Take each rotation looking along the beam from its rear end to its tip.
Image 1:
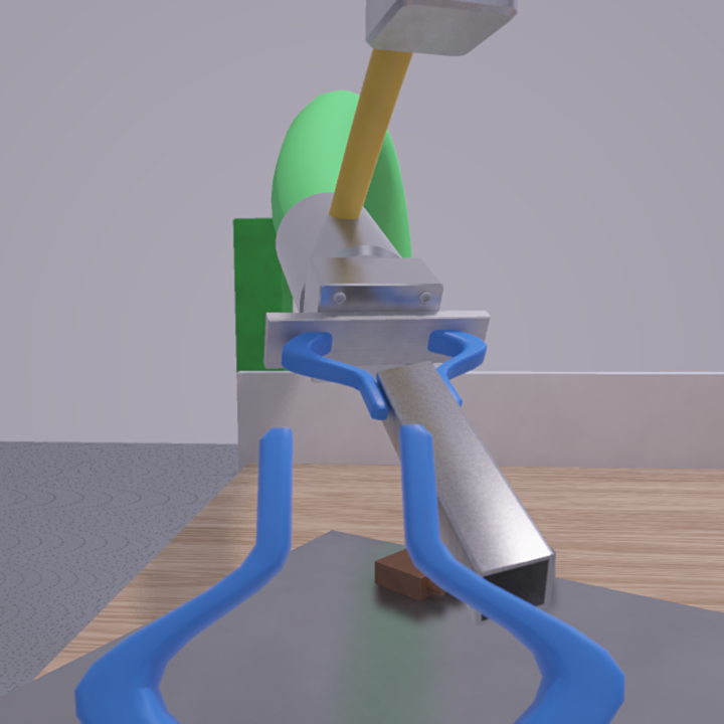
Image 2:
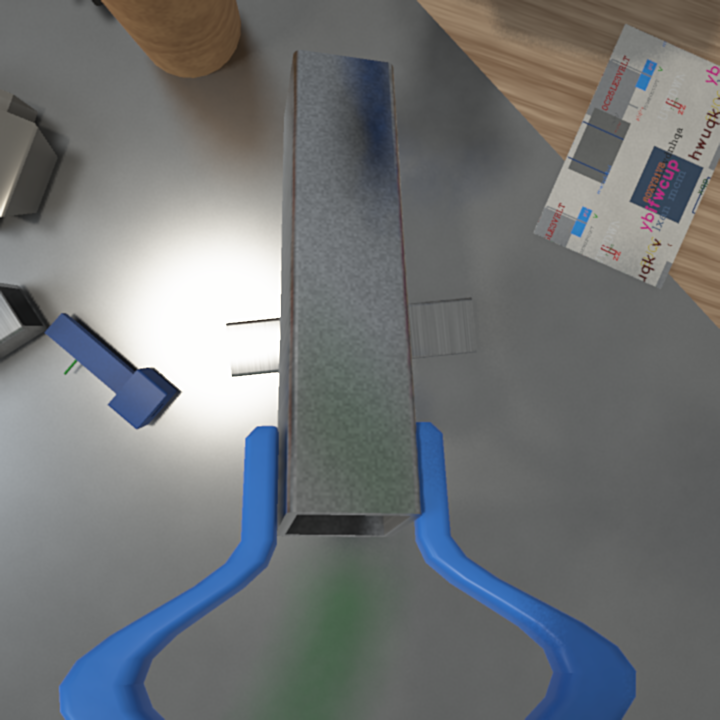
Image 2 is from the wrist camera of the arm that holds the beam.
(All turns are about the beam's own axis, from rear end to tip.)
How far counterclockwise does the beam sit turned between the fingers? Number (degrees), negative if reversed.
-11
